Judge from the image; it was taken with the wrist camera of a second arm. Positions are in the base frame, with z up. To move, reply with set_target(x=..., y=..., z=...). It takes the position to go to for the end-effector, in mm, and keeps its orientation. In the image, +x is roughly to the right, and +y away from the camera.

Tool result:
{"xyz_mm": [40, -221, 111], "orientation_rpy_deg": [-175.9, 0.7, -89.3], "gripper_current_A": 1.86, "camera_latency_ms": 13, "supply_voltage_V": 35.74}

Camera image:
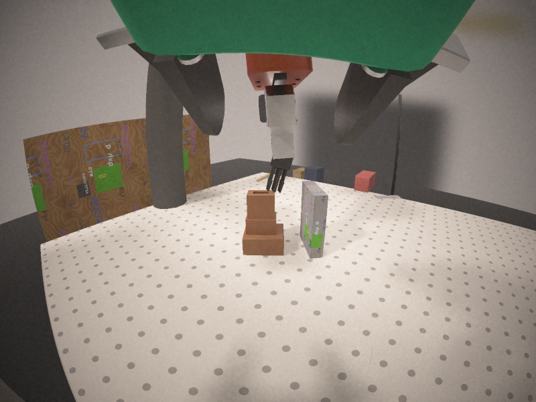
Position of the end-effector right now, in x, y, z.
[40, -221, 111]
